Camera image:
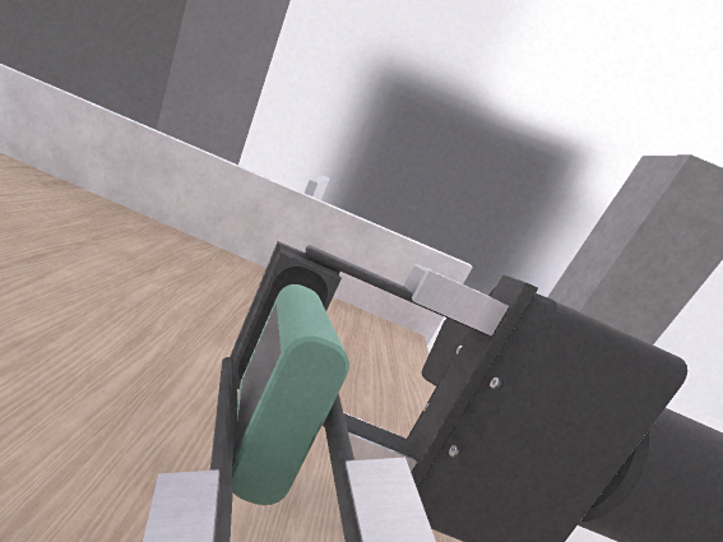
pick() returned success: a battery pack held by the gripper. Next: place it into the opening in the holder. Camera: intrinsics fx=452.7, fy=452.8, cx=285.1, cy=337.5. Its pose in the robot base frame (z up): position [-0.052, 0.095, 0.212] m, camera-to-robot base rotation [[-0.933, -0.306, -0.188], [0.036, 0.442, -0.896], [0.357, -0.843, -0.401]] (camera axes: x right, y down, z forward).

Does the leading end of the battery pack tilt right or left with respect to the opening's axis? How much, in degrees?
left, 0.1°
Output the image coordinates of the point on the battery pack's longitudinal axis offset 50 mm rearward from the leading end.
[284, 404]
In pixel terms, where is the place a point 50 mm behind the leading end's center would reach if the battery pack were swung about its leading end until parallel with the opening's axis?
[284, 404]
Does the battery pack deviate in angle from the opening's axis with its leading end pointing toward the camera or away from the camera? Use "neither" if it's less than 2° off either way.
neither
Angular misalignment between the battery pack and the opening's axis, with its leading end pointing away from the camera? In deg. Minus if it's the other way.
-0.1
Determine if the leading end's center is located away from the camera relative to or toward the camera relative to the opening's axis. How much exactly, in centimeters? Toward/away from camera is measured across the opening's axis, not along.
away, 0.2 cm
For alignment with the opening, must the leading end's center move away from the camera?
no
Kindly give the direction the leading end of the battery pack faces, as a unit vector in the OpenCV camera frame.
[-0.04, -0.32, 0.95]
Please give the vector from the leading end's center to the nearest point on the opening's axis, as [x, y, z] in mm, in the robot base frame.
[-0.4, -0.3, 2.5]
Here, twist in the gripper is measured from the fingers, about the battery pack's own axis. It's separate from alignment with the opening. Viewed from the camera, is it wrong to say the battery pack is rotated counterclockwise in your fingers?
Yes
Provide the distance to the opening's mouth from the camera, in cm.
18.5 cm
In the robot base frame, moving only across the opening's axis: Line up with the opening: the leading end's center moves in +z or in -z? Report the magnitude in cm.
+z, 0.3 cm
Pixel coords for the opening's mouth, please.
[281, 333]
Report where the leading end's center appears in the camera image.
[279, 346]
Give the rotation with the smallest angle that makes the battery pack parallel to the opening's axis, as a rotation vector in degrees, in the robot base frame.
[0, 0, 0]
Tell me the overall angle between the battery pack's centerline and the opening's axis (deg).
0.1°
